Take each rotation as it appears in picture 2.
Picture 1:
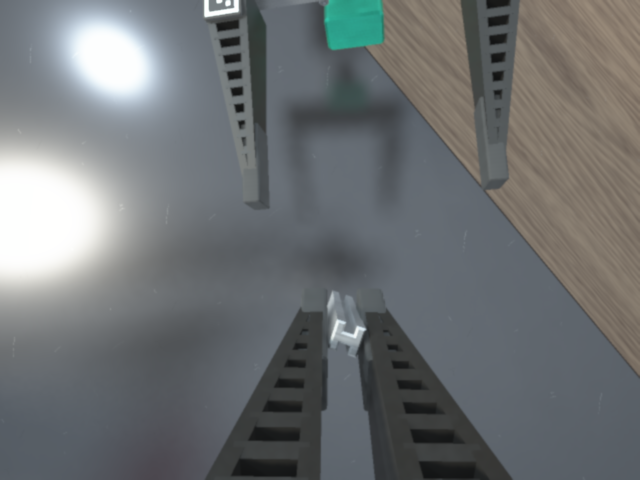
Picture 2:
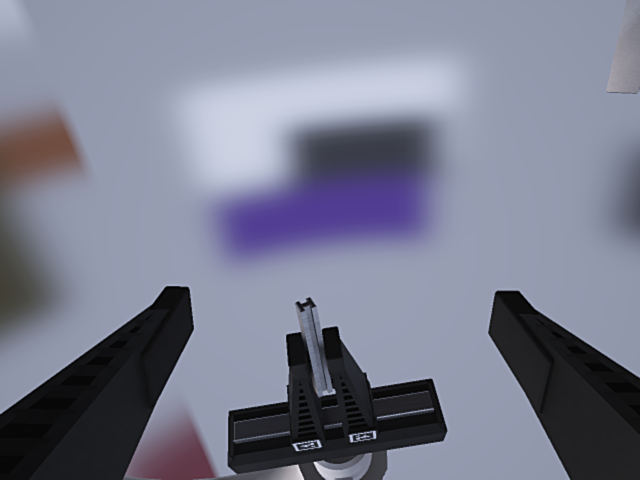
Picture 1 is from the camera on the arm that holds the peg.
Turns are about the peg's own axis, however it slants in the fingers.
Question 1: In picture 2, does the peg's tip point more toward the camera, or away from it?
Toward

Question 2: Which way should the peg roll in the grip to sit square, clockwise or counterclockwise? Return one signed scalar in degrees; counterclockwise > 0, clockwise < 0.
-18

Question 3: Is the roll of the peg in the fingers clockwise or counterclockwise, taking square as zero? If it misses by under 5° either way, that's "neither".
Counterclockwise
